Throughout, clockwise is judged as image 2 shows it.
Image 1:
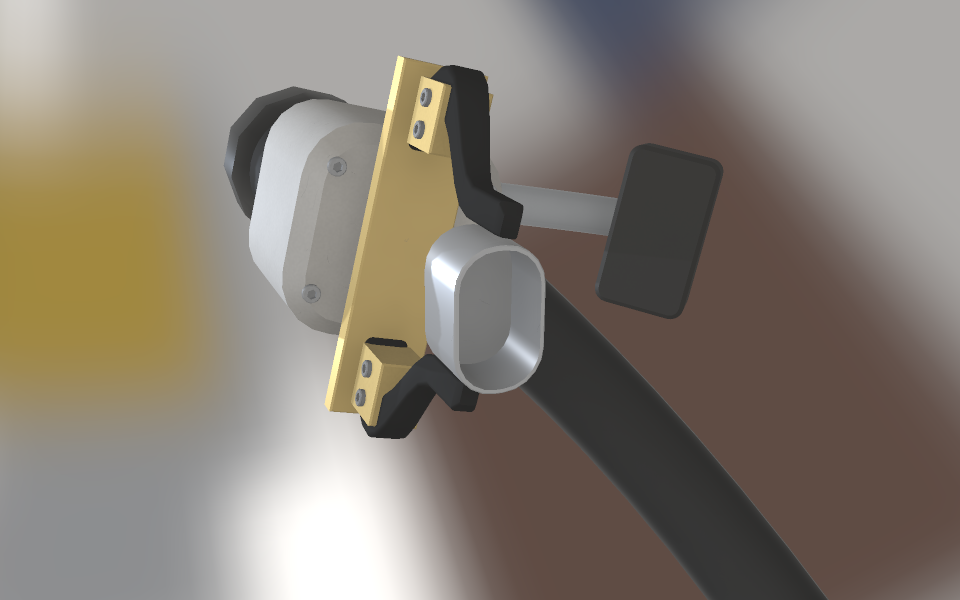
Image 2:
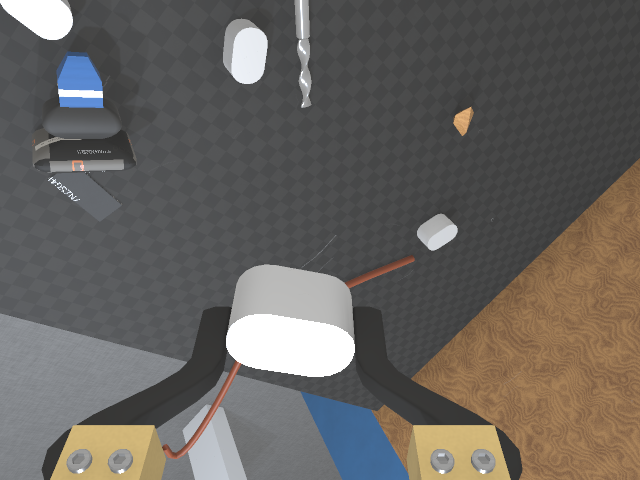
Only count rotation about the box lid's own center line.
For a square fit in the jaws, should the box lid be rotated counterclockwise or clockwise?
counterclockwise
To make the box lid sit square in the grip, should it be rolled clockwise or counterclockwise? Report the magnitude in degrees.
13 deg counterclockwise
